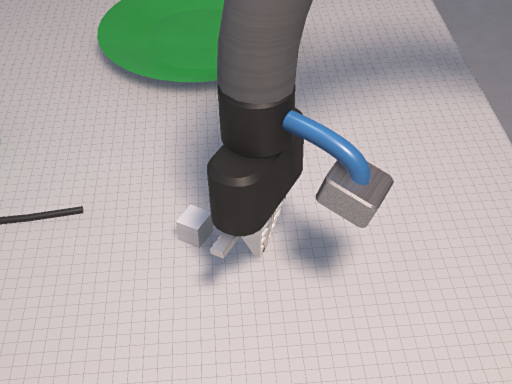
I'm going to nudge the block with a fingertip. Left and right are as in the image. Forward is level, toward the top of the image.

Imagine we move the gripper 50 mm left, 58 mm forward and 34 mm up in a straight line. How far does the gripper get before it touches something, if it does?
All the way
